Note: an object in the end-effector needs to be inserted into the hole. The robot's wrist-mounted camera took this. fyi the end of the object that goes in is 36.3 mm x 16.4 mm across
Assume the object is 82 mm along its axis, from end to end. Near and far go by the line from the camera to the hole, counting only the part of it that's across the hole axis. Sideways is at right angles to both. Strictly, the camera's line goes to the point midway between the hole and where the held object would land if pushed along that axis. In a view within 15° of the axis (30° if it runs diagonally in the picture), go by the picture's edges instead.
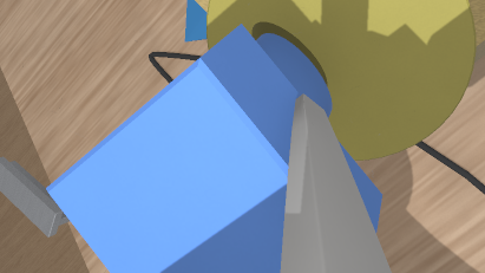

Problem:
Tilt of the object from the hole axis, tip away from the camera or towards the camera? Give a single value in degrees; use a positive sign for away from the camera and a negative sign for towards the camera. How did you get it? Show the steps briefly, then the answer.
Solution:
If it were straight, the object would be seen about 30° from end-on
It's seen about 26° from end-on
Its back end leans 30 - 26 = 4° towards the camera, so its tip points away from the camera
So: 4

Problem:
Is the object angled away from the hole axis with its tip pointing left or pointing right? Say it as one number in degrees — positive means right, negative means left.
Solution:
5

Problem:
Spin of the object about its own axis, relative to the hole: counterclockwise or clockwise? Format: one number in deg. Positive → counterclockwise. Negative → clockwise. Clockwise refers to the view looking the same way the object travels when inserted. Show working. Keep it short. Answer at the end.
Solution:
Across its tip, its midline runs from (261, 36) to (327, 115)
Matched to the hole, that would run from (260, 37) to (328, 113)
So it's rolled about 3° clockwise
So: -3
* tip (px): (294, 75)
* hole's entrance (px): (289, 59)
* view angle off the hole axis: 28°
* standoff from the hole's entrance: 11.3 mm
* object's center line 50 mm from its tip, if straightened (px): (258, 165)
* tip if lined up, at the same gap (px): (283, 73)
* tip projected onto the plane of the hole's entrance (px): (300, 61)
